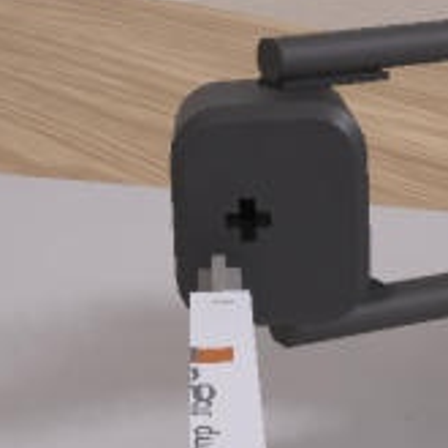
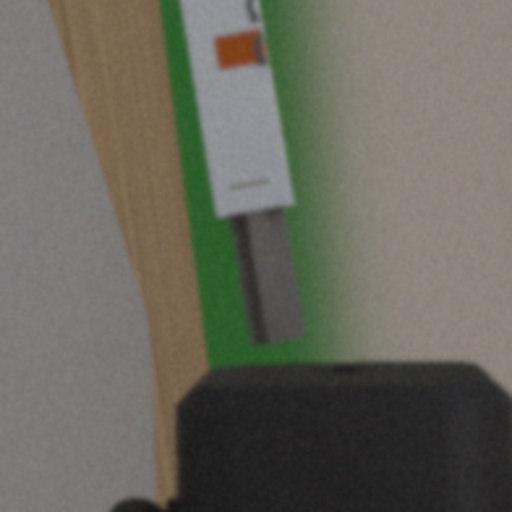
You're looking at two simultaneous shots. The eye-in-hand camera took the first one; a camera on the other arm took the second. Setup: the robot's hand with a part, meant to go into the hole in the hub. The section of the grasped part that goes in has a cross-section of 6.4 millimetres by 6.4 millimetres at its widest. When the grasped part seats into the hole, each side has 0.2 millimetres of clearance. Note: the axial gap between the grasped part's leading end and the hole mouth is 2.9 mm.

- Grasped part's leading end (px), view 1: (219, 274)
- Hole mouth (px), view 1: (248, 220)
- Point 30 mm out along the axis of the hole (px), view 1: (254, 277)
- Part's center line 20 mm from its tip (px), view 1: (222, 336)
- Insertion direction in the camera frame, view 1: [0.05, -0.17, 0.98]
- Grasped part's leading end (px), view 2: (278, 341)
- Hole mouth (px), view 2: (343, 369)
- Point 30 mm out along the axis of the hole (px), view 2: (335, 99)
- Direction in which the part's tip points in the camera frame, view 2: [0.17, 0.98, -0.11]
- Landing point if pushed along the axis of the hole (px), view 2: (279, 366)
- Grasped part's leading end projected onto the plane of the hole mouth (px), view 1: (219, 268)
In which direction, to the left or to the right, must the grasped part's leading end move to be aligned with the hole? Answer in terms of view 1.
Right
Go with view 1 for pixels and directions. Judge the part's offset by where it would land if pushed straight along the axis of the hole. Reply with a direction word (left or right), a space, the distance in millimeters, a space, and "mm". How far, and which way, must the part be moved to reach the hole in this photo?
right 4.9 mm
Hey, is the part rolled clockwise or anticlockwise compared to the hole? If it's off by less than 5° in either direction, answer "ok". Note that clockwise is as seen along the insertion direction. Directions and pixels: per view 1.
ok
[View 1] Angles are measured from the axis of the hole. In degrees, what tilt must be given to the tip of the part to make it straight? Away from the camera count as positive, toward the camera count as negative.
+9°
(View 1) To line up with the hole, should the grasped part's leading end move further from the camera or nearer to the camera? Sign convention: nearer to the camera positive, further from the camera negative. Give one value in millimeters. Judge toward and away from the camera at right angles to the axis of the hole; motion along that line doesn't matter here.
7.3
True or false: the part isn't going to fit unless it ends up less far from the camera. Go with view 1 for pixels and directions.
True
